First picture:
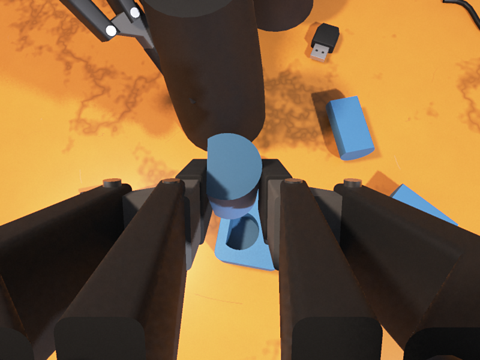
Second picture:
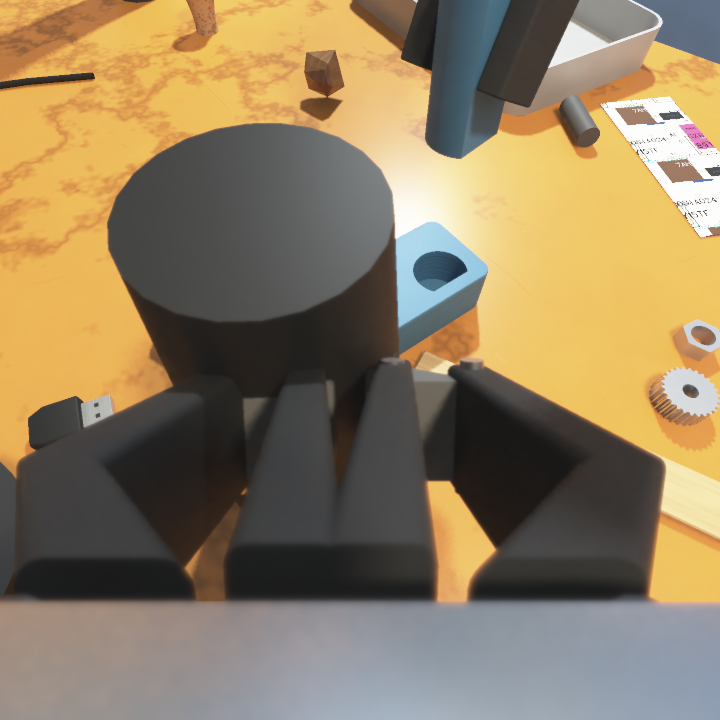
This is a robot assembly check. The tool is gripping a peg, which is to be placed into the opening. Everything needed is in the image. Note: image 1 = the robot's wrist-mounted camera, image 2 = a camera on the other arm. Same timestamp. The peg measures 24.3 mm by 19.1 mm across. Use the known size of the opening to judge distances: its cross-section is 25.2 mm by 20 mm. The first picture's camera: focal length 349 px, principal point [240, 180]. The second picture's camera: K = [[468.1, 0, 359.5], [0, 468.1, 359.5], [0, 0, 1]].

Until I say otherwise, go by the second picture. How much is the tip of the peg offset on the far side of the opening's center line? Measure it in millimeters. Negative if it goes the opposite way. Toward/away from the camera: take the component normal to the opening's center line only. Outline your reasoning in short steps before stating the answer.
Bottom at [462, 137], opening at [440, 271]
Gap along the axis ≈ 69.7 mm
Pushed straight in, it lands at [432, 279]
Its miss has a component of 9.1 px towards the camera
Scale that way ≈ 1.66 px/mm
Offset = 9.1 / 1.66 = 5.5 mm
Answer: -5.5
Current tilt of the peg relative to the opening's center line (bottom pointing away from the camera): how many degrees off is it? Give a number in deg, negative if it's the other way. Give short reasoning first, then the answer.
Bottom at [462, 137]
30 mm back along its center line: [480, 33]
If it were straight, that would be at [483, 36]
The difference has a component of 3.1 px away from the camera
At about 1.81 px/mm, that's 3.1 / 1.81 = 1.7 mm
Its top leans asin(1.7 / 30) = 3° that way, so its bottom points towards the camera
Answer: -3
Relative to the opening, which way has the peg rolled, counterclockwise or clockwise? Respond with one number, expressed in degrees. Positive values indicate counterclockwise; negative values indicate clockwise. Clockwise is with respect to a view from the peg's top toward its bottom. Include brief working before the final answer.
Across its bottom, its midline runs from [439, 127] to [486, 149]
Matched to the opening, that would run from [442, 125] to [482, 151]
So it's rolled about 10° counterclockwise
Answer: 10
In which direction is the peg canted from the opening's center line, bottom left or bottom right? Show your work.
Bottom at [462, 137]
30 mm back along its center line: [480, 33]
If it were straight, that would be at [483, 36]
The difference has a component of 3.7 px left
At about 3.69 px/mm, that's 3.7 / 3.69 = 1.0 mm
Its top leans asin(1.0 / 30) = 2° that way, so its bottom points right
Answer: Right
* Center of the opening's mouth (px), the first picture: [239, 230]
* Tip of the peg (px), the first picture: [230, 193]
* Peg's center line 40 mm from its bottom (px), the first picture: [227, 167]
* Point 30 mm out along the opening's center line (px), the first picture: [236, 221]
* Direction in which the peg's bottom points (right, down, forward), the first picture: [0.00, 0.26, 0.96]
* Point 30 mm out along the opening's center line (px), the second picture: [451, 221]
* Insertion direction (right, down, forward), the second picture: [-0.01, 0.51, 0.86]
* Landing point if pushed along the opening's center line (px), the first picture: [239, 220]
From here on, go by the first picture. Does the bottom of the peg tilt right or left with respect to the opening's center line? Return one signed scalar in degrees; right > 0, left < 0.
-3
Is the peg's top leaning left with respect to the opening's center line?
No
